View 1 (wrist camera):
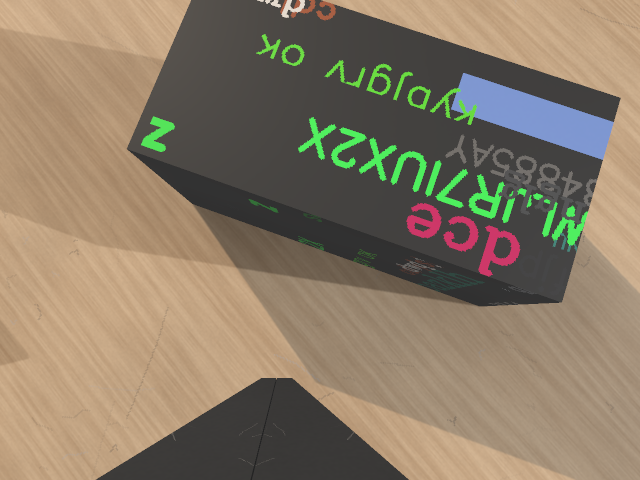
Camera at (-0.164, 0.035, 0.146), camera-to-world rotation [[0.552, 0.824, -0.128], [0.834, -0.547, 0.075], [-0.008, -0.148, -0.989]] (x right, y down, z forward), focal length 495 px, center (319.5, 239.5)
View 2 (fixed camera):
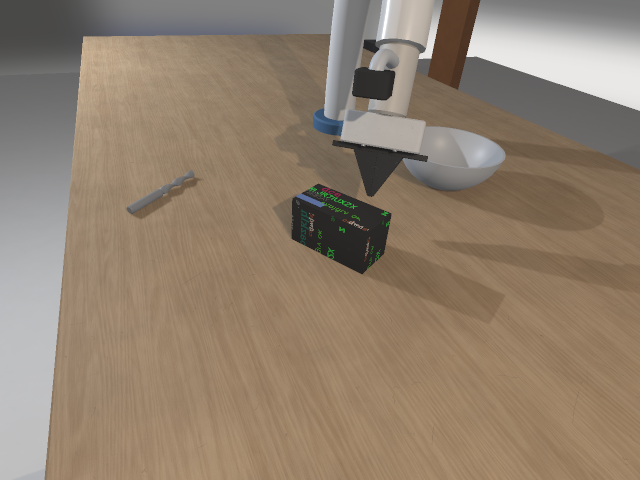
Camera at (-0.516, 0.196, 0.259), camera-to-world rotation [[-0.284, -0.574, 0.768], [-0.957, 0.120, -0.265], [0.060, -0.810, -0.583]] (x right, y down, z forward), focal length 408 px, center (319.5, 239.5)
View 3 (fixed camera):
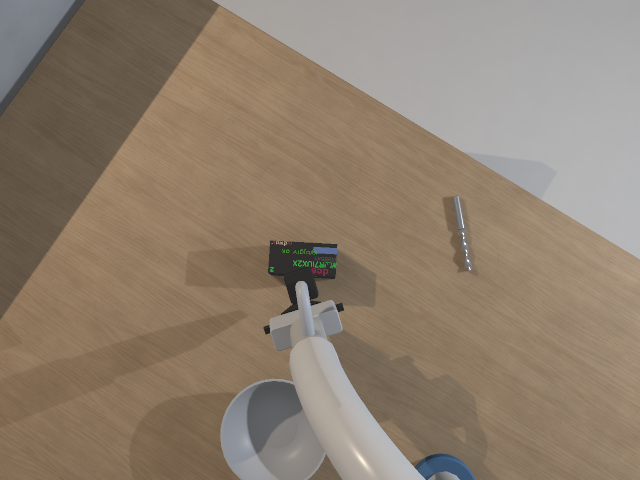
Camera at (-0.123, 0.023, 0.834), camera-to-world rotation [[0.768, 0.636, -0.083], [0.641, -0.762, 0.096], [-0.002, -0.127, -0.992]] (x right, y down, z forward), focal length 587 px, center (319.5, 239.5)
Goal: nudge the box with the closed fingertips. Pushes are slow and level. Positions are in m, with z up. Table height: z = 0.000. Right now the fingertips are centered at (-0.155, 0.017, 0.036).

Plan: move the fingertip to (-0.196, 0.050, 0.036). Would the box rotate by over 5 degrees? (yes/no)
yes

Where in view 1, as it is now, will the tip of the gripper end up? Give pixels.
(300, 161)

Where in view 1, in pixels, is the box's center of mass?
(364, 161)
